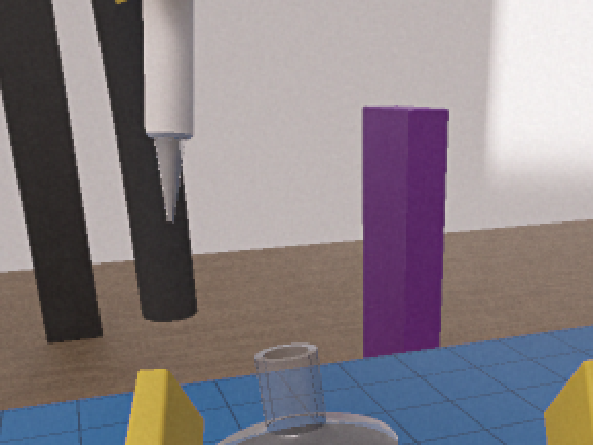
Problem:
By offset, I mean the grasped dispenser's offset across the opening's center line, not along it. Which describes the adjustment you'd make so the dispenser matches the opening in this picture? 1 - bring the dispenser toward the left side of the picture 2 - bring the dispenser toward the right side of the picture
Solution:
2
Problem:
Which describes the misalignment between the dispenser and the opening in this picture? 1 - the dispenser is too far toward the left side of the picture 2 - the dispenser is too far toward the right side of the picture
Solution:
1
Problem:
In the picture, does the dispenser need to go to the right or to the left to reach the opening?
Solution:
It needs to go to the right.
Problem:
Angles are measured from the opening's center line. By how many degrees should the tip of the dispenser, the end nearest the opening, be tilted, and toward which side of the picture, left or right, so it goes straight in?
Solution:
10° to the right
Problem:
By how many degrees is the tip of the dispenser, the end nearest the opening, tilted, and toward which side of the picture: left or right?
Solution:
10° to the left
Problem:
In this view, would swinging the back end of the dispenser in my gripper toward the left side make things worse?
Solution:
No
